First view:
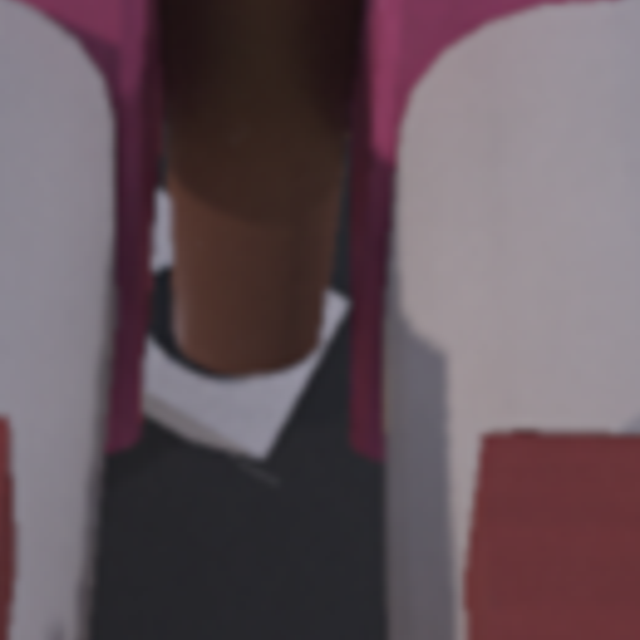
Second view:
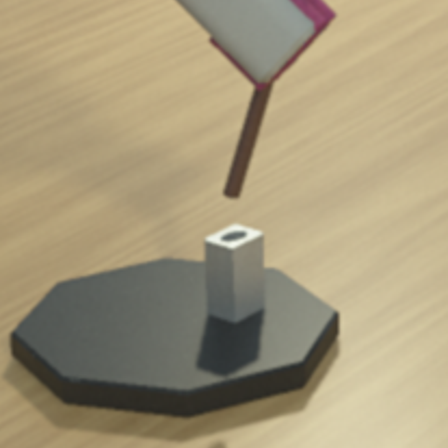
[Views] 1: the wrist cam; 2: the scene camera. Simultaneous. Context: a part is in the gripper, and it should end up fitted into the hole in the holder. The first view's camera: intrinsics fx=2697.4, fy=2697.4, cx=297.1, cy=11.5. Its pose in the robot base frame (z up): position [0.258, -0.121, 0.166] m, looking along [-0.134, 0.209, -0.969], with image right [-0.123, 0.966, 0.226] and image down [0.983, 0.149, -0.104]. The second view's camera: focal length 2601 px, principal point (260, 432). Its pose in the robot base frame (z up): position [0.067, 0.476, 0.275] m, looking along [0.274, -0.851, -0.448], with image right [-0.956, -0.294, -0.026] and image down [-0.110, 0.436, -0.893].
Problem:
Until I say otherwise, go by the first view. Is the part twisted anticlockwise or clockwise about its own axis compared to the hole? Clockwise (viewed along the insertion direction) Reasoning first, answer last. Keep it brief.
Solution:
Across its tip, its midline runs from (177, 331) to (321, 336)
Matched to the hole, that would run from (185, 301) to (313, 366)
So it's rolled about 26° anticlockwise
Answer: Anticlockwise
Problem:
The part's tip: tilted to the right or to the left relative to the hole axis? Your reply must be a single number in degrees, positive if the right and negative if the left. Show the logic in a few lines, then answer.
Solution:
Tip at (249, 333)
30 mm back along its center line: (257, 118)
If it were straight, that would be at (416, 343)
The difference has a component of 147.9 px to the left
At about 25.84 px/mm, that's 147.9 / 25.84 = 5.7 mm
Its tail end leans asin(5.7 / 30) = 11° that way, so its tip points to the right
Answer: 11
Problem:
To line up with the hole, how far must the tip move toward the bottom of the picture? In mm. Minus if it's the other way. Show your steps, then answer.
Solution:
Tip at (249, 333), hole at (208, 323)
Gap along the axis ≈ 10.7 mm
Pushed straight in, it lands at (206, 331)
Its miss has a component of 8.2 px toward the bottom of the picture
Scale that way ≈ 19.38 px/mm
Offset = 8.2 / 19.38 = 0.4 mm
Answer: -0.4
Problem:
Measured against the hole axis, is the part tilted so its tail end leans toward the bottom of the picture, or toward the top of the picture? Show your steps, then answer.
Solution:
Tip at (249, 333)
30 mm back along its center line: (257, 118)
If it were straight, that would be at (416, 343)
The difference has a component of 225.5 px toward the top of the picture
At about 26.69 px/mm, that's 225.5 / 26.69 = 8.4 mm
Its tail end leans asin(8.4 / 30) = 16° that way, so its tip points toward the bottom of the picture
Answer: Up
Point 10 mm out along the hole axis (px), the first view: (248, 324)
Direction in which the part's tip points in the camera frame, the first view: [-0.03, 0.38, 0.92]
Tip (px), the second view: (231, 195)
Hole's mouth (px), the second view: (233, 236)
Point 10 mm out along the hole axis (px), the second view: (232, 198)
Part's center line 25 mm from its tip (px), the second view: (259, 99)
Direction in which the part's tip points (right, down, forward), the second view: [-0.29, 0.91, 0.30]
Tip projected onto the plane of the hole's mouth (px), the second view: (232, 235)
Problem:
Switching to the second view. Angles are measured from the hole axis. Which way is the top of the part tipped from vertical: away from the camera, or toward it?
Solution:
away
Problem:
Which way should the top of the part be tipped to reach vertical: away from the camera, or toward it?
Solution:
toward
